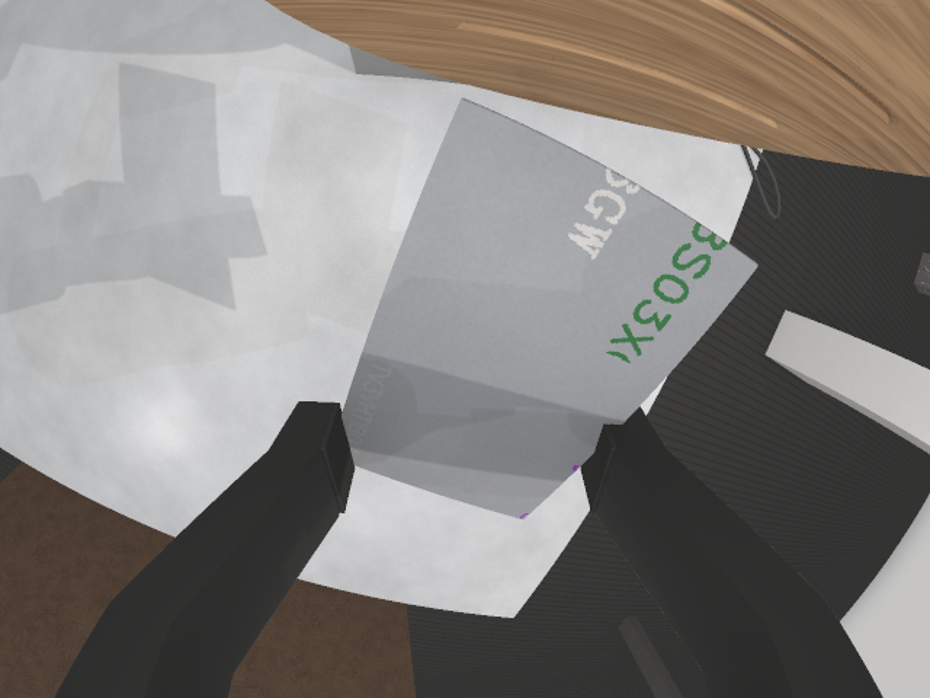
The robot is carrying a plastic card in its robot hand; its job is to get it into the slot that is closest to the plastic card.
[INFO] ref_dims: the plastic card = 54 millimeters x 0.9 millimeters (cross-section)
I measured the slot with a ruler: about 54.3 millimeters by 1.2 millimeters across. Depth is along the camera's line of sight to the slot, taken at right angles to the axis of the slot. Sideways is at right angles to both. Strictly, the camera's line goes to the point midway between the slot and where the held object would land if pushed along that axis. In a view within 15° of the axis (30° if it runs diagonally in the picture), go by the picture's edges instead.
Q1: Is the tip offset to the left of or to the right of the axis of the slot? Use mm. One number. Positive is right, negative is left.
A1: -1.4

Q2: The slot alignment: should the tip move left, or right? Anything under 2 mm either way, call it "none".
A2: none

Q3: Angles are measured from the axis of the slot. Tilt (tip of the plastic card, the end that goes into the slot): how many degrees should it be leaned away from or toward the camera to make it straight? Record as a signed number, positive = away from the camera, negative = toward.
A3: 14°

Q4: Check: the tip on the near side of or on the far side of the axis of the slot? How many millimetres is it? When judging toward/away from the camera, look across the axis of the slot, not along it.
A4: Far side, 2.8 mm

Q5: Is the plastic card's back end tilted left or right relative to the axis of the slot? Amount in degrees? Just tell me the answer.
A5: Left, 24°

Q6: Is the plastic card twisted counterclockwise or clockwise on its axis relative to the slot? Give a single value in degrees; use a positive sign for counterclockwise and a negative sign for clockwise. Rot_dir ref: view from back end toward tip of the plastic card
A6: +10
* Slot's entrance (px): [653, 72]
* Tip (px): [633, 182]
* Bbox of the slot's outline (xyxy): [470, 24, 778, 125]
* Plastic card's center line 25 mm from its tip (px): [552, 309]
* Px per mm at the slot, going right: 7.0
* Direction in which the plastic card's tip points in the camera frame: [0.39, -0.70, -0.60]
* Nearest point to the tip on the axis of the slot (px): [643, 181]
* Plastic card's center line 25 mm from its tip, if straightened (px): [606, 346]
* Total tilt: 28°
